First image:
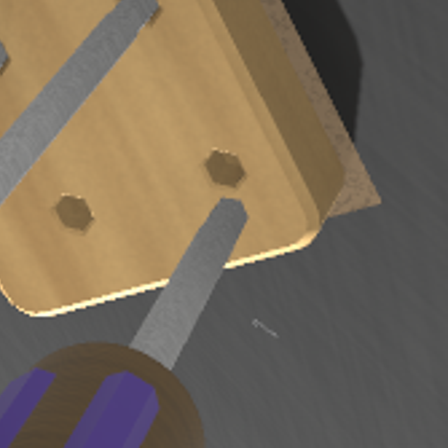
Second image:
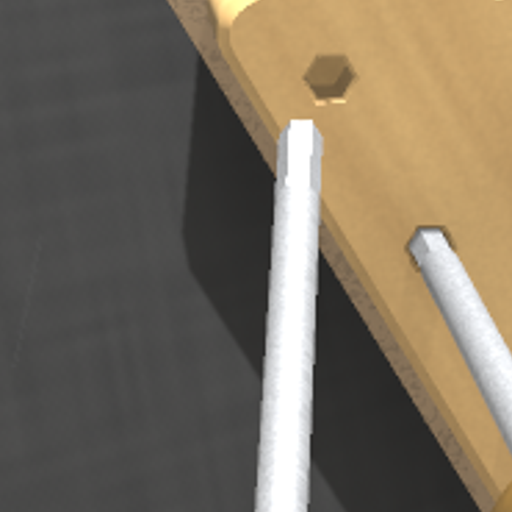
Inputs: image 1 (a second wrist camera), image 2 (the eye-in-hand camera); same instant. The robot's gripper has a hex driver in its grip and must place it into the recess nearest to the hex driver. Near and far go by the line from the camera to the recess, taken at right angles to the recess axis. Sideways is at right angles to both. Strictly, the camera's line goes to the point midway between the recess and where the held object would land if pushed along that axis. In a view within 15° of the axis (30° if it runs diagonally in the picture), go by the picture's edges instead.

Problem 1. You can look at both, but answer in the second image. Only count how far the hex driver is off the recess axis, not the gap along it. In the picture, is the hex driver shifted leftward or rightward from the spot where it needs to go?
It's shifted leftward.

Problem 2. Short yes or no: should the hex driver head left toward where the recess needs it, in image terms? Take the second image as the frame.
No

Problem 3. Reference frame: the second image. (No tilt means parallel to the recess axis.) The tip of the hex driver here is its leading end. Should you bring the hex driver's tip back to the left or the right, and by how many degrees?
The left, 16°

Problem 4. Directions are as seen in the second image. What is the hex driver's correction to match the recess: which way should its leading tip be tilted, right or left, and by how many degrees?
Left, 16 degrees

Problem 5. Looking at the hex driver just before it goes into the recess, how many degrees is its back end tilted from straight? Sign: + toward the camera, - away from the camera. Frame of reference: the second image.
-12°

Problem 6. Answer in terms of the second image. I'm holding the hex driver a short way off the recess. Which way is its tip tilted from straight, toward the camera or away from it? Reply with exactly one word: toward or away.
toward
